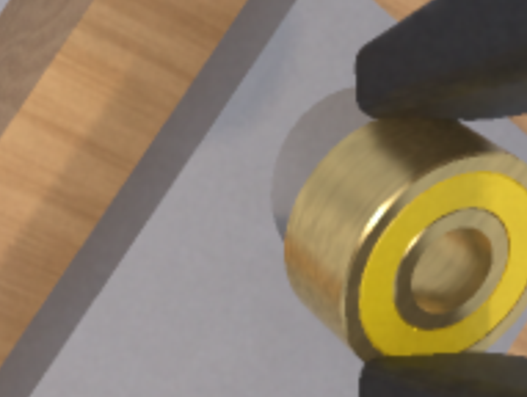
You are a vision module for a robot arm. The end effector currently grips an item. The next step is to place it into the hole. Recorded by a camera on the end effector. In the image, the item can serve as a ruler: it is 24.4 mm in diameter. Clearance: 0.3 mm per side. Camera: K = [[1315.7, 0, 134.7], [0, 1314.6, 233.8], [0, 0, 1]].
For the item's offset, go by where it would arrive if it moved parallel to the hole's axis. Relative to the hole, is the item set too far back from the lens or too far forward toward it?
Too far forward toward the lens, 13.5 mm.
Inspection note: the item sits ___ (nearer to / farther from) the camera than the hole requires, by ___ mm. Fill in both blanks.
Nearer to, 13.5 mm
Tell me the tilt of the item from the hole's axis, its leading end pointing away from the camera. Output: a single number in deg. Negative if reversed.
-9
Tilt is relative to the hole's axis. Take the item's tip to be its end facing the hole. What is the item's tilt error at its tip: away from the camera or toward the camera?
The tip is off by 9° toward the camera.
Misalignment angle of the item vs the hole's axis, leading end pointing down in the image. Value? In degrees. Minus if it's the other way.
-12
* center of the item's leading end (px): (389, 221)
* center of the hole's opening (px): (360, 184)
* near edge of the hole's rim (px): (278, 155)
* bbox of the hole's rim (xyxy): [271, 85, 445, 280]
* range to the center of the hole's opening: 16.8 cm
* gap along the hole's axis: 28.9 mm
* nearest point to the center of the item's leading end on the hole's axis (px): (500, 232)
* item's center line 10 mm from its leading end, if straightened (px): (445, 242)
